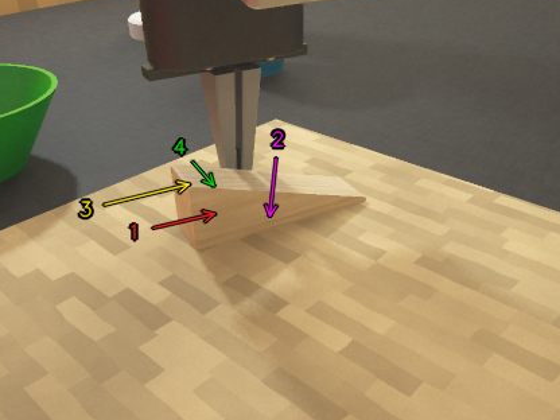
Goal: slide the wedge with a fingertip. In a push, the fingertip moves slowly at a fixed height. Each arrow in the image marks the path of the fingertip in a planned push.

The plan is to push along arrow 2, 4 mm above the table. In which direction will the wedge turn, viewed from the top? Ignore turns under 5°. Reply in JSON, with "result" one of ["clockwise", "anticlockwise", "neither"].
{"result": "clockwise"}
